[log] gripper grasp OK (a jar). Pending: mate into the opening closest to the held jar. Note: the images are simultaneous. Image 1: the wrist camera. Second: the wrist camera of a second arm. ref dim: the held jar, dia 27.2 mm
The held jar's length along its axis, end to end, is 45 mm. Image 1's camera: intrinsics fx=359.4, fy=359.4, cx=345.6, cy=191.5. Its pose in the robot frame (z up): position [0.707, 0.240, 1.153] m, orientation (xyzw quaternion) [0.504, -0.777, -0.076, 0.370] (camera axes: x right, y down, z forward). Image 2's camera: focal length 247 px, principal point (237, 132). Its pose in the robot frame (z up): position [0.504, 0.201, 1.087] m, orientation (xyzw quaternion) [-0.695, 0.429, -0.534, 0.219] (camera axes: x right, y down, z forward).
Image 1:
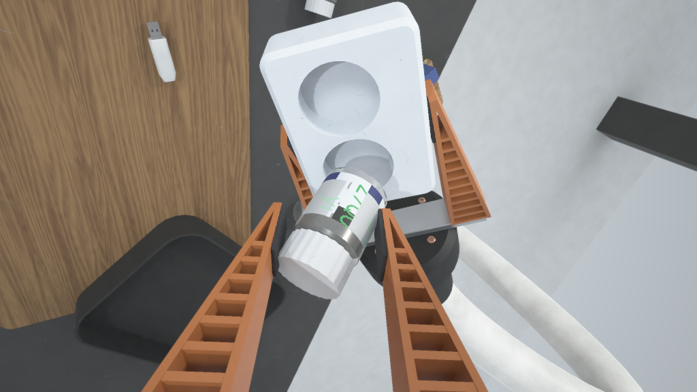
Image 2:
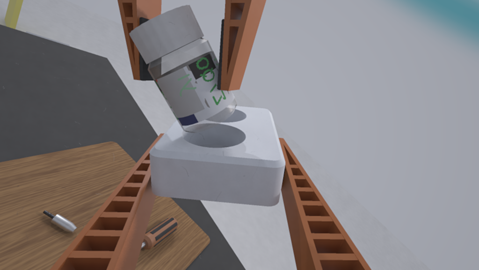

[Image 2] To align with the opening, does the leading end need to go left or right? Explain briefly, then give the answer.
Leading end at (211, 118), opening at (214, 134)
Gap along the axis ≈ 8.6 mm
Pushed straight in, it lands at (211, 136)
Its miss has a component of 3.1 px left
Scale that way ≈ 2.13 px/mm
Offset = 3.1 / 2.13 = 1.5 mm
So: Right

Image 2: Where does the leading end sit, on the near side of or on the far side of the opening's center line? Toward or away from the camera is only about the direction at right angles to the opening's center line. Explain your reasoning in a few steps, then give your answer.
Image 2: leading end at (211, 118), opening at (214, 134)
Image 1: leading end at (358, 187), opening at (358, 169)
Let g be the gap along the axis, d the offset away from image 2's camera, and s the offset to the right in image 2
s ≈ -1.5 mm
In image 2 it looks 6.8 mm out along the axis: 0.93 g + 0.38 d = 6.8
In image 1 it looks 7.8 mm out along the axis: 0.62 g - 0.76 d - 0.21 s = 7.8
Solving: g = 8.5 mm, d = -2.9 mm
So: Near side

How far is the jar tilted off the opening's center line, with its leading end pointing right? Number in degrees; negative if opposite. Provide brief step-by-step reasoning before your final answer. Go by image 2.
Leading end at (211, 118)
30 mm back along its center line: (178, 56)
If it were straight, that would be at (214, 49)
The difference has a component of 35.8 px left
At about 2.48 px/mm, that's 35.8 / 2.48 = 14.4 mm
Its tail end leans asin(14.4 / 30) = 29° that way, so its leading end points right
So: +29

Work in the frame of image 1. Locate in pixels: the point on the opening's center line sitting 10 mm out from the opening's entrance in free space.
(359, 184)

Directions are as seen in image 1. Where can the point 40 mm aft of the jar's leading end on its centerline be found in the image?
(312, 267)

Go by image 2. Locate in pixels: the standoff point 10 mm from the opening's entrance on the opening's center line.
(215, 114)

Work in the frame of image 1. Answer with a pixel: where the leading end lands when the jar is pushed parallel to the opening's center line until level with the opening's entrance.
(357, 175)

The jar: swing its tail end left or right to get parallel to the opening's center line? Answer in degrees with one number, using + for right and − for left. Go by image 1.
+28

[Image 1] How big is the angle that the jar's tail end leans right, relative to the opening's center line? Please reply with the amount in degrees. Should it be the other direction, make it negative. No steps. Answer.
-28

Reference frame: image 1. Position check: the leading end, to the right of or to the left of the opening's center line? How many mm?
Left, 0.6 mm
